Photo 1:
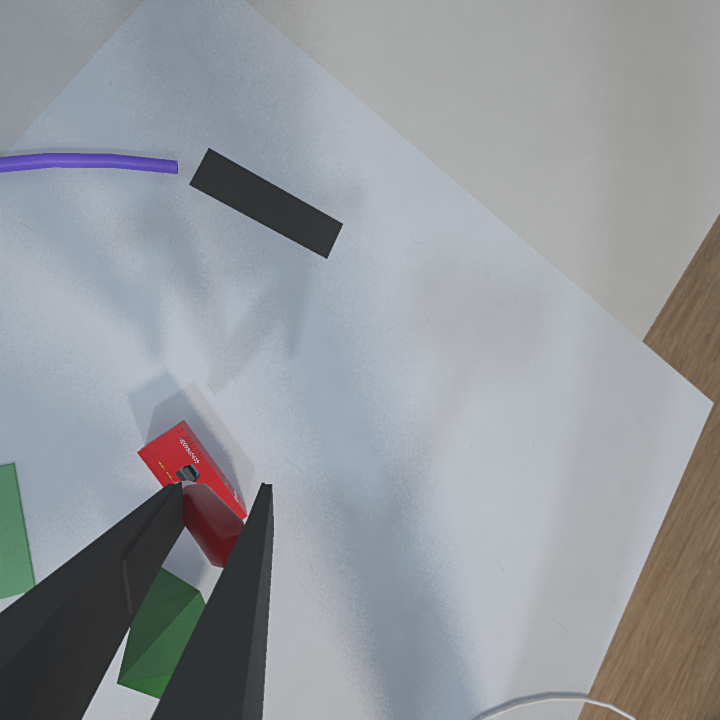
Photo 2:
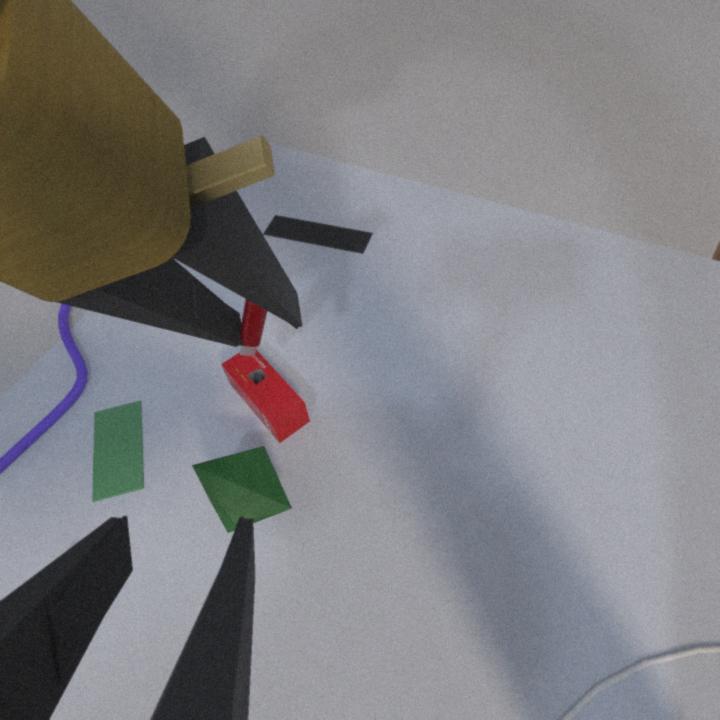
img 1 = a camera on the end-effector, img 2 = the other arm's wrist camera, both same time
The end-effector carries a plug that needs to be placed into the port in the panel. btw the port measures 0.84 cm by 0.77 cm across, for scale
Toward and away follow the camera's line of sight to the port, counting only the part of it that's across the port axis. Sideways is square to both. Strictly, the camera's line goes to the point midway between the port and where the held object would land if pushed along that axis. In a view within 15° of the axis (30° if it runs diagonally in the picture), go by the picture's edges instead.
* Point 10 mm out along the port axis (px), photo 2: [253, 365]
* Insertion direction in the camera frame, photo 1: [-0.30, 0.04, 0.95]
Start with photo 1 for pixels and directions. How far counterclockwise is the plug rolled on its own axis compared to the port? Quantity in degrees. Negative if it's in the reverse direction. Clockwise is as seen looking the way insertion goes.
-36
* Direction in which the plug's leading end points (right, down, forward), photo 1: [-0.58, -0.08, 0.81]
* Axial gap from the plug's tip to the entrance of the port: 24.8 mm
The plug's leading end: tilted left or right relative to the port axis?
Left
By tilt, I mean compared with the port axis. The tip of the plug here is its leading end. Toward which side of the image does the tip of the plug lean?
Left
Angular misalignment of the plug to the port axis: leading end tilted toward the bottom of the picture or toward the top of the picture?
Up
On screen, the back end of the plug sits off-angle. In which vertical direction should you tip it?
Up
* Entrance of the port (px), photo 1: [188, 475]
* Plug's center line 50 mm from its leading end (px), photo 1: [231, 546]
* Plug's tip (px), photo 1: [185, 490]
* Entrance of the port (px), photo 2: [257, 376]
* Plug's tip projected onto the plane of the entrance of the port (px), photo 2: [258, 377]
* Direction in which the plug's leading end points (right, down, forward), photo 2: [-0.26, 0.50, 0.82]
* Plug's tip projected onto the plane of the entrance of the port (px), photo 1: [189, 476]
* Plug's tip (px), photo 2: [247, 348]
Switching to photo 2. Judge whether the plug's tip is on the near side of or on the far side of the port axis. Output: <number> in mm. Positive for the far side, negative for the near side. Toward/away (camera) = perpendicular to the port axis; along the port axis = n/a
-0.8
